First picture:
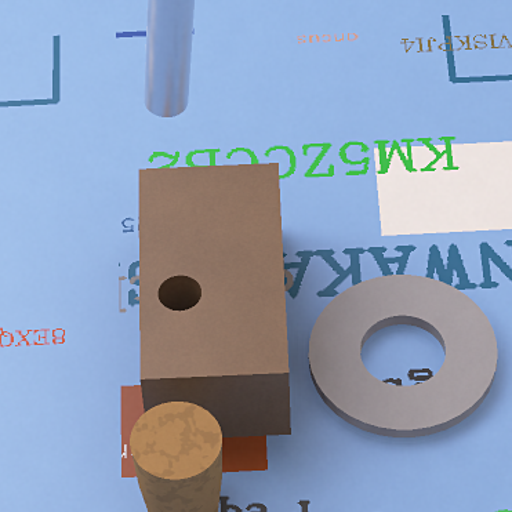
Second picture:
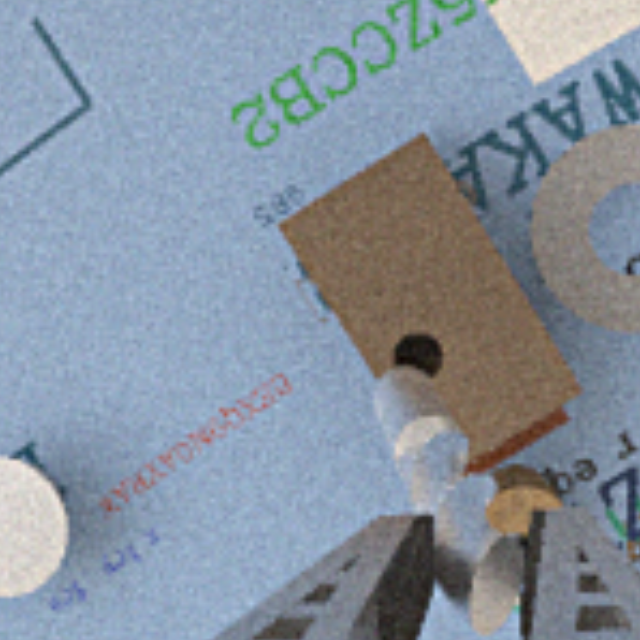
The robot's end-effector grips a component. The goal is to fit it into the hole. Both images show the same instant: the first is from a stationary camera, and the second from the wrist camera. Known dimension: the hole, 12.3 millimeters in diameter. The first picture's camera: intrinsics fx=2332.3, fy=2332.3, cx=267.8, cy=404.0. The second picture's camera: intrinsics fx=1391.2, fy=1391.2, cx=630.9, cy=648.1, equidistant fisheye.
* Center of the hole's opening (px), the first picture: x=179, y=293
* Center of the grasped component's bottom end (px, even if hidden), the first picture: x=165, y=102
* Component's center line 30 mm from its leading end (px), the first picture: x=169, y=25
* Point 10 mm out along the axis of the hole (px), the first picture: x=177, y=271
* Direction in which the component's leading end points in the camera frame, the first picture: [-0.07, 0.52, 0.85]
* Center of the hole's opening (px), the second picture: x=417, y=357
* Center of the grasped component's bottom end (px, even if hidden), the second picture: x=403, y=395
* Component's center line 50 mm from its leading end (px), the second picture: x=429, y=449
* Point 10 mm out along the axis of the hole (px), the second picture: x=417, y=364
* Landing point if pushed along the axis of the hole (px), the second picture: x=409, y=337
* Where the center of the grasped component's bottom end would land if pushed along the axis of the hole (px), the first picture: x=182, y=278
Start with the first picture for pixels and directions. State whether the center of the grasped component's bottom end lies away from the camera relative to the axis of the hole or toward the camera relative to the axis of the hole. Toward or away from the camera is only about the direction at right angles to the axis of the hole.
Away
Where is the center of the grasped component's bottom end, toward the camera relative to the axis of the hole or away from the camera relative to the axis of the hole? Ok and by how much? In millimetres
Away, 5.0 mm
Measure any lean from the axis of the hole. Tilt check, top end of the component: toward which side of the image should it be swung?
Left
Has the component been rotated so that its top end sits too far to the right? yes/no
yes
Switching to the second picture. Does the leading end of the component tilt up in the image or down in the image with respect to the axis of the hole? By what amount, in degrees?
Down, 1°
